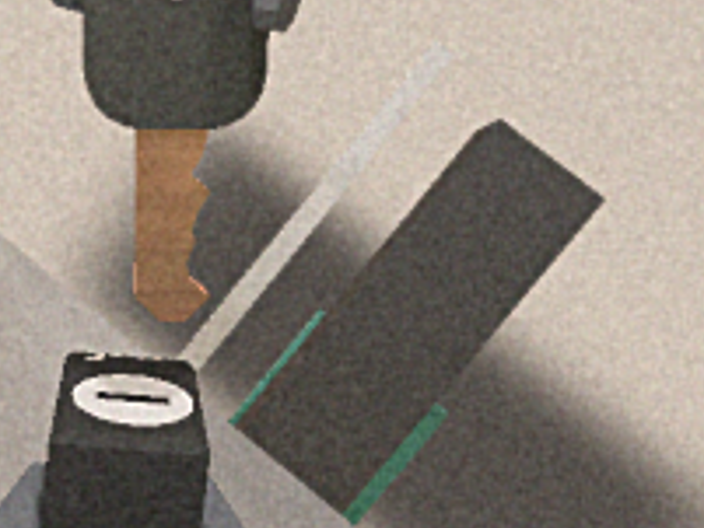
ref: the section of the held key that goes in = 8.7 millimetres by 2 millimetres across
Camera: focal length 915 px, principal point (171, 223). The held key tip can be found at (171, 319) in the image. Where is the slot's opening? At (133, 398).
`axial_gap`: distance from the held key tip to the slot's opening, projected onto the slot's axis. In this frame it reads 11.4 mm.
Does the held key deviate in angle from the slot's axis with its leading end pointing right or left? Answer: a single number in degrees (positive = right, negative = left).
6
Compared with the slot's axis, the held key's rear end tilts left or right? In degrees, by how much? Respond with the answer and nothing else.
Left, 6°
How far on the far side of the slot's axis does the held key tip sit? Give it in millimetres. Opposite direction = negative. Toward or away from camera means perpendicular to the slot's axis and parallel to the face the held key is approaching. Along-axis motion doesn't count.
-3
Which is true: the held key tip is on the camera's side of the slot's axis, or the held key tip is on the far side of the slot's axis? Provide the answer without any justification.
Camera's side
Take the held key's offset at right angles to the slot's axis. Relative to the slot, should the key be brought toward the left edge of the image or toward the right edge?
It should be brought toward the left edge.
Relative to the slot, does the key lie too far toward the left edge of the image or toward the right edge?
It lies too far toward the right edge.
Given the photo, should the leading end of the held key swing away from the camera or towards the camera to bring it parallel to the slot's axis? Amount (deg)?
0°
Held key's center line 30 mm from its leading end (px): (174, 56)
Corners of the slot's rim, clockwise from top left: (96, 391), (169, 397), (170, 405), (96, 399)
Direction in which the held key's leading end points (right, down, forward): [-0.01, 0.98, 0.22]
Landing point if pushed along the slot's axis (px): (161, 410)
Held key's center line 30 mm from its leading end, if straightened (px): (201, 58)
